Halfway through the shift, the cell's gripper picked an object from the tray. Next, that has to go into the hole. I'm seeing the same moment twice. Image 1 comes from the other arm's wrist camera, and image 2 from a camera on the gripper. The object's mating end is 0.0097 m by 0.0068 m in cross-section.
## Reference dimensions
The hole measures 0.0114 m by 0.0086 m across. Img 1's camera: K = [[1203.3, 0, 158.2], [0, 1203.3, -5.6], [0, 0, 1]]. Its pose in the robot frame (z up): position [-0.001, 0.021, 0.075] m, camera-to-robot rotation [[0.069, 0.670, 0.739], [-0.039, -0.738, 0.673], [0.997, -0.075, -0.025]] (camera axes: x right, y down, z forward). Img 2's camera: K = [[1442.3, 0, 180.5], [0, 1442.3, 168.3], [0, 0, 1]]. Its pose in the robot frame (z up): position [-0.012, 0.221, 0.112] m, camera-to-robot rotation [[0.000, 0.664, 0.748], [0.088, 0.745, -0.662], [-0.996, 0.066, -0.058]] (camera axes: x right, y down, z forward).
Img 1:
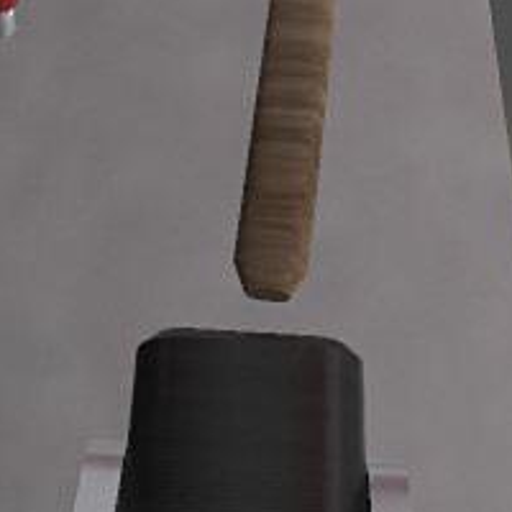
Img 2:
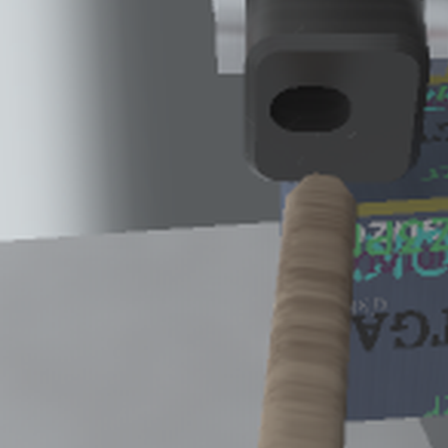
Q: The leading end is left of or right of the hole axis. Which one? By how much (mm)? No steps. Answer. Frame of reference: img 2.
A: right, 1.3 mm

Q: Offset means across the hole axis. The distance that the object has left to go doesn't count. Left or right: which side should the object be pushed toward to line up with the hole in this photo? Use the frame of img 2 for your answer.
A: left

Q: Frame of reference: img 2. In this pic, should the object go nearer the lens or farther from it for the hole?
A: Nearer

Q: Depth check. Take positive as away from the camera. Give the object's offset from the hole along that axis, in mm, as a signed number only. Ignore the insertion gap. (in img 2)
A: +4.4

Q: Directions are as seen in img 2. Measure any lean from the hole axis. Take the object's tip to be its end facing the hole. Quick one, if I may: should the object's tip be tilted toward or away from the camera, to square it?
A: Toward

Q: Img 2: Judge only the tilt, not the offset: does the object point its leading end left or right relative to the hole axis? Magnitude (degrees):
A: right, 5°

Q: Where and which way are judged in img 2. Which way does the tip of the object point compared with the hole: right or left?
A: Right
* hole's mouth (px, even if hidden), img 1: (278, 368)
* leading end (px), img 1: (267, 295)
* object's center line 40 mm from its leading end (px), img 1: (299, 26)
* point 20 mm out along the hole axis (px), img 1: (282, 214)
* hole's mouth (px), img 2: (310, 109)
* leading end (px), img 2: (322, 186)
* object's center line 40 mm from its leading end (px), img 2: (304, 411)
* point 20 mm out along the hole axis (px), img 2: (314, 212)
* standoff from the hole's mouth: 10.8 mm
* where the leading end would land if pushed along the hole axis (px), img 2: (320, 132)
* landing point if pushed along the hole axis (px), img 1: (264, 381)

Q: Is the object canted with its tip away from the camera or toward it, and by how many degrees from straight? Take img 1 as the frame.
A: Tip away from the camera, 4°

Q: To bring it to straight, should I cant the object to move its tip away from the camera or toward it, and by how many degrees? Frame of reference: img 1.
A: Tip toward the camera, 4°

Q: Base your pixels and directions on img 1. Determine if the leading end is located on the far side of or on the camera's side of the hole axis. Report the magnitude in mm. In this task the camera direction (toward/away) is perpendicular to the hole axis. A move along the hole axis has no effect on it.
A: far side, 4.3 mm

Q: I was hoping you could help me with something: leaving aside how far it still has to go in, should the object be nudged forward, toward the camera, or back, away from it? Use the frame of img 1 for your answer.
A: forward
